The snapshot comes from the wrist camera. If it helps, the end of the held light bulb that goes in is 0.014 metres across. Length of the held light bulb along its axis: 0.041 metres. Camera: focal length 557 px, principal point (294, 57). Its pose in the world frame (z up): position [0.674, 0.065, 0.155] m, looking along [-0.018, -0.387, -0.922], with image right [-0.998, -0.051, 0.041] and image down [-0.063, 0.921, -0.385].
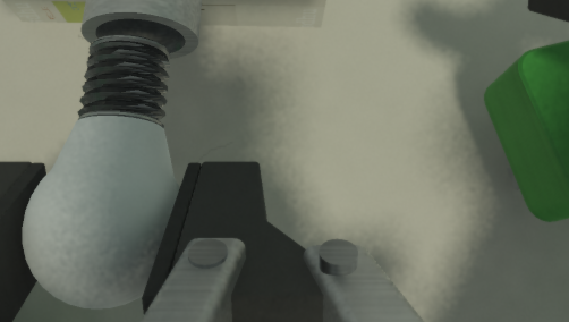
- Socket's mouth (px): (141, 38)
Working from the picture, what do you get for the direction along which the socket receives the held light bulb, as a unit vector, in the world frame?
[0.05, -1.00, 0.00]
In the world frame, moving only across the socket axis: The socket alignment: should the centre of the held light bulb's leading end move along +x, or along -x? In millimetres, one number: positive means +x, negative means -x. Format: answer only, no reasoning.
-1.7
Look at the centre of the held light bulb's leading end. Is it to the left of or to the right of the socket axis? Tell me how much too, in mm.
Left, 1.4 mm
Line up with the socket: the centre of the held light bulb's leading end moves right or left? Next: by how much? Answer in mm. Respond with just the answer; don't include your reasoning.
Right, 1.4 mm
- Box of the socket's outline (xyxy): [95, 18, 185, 55]
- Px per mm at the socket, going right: 6.0
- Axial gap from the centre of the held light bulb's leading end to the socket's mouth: 1.9 mm
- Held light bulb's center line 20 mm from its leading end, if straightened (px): (116, 164)
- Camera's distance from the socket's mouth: 10.0 cm
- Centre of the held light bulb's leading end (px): (131, 49)
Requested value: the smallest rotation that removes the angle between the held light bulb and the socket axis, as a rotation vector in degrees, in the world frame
[0, 0, 0]
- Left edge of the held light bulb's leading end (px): (90, 44)
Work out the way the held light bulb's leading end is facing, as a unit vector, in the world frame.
[0.04, -1.00, -0.01]
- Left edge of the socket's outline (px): (95, 32)
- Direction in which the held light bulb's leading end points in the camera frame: [0.01, -0.92, 0.39]
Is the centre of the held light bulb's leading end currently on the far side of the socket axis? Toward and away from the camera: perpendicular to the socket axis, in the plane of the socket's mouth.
Yes
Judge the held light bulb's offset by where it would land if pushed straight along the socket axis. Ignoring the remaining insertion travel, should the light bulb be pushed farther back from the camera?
No.
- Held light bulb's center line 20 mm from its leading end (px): (116, 164)
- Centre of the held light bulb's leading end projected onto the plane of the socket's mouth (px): (132, 40)
